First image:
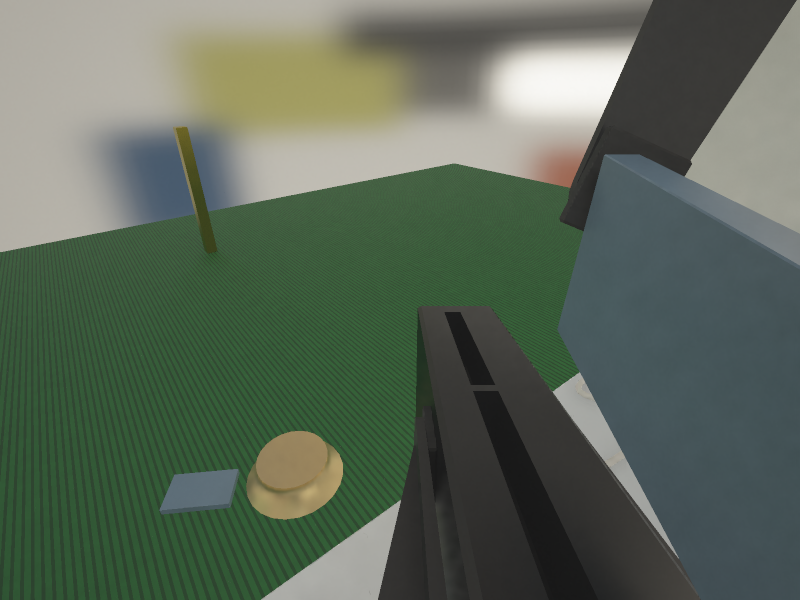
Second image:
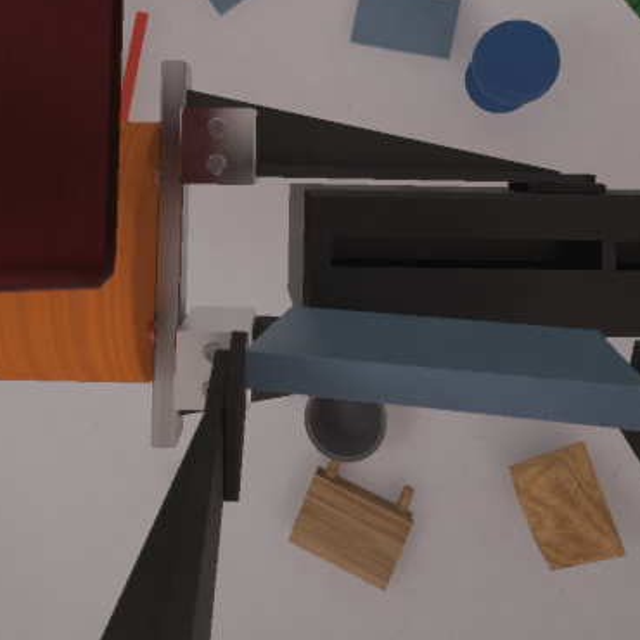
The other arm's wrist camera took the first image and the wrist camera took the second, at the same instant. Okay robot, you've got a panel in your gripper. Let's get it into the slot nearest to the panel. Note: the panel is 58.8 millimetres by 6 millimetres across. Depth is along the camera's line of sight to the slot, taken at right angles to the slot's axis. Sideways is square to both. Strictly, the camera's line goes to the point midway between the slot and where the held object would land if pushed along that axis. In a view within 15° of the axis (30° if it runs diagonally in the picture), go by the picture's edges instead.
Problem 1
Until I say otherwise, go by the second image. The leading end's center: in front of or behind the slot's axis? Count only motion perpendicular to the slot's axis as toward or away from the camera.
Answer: in front

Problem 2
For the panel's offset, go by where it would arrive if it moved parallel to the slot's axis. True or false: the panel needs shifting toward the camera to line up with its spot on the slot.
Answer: False

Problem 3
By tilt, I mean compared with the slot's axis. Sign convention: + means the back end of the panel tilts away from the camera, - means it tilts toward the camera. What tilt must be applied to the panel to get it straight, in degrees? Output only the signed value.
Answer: +13.0

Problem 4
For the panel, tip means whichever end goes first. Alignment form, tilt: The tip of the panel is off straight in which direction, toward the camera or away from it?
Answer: The tip is off straight by 13.0° away from the camera.

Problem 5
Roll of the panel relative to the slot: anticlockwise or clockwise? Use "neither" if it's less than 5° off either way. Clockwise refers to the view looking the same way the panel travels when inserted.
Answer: neither

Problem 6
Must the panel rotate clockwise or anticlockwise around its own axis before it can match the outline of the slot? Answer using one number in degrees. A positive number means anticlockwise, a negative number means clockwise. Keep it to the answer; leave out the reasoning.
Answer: 0.8
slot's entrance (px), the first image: (519, 470)
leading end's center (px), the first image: (636, 444)
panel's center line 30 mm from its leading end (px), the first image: (719, 273)
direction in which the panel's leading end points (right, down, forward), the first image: [-0.01, 0.85, 0.53]
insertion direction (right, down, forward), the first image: [0.00, 0.96, 0.29]
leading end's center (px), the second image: (437, 332)
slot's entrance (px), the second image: (467, 253)
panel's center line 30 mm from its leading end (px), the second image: (436, 376)
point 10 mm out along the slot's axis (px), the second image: (482, 259)
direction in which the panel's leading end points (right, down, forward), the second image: [0.22, 0.04, 0.98]
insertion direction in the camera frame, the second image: [-0.05, 0.04, 1.00]
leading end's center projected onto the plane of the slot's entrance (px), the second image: (421, 319)
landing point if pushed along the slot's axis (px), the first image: (623, 511)

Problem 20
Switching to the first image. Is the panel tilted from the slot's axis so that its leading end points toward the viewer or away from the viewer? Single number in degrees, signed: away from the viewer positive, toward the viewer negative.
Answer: 13.4

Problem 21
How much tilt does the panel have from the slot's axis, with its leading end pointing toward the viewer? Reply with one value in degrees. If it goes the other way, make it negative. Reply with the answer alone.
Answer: -13.4
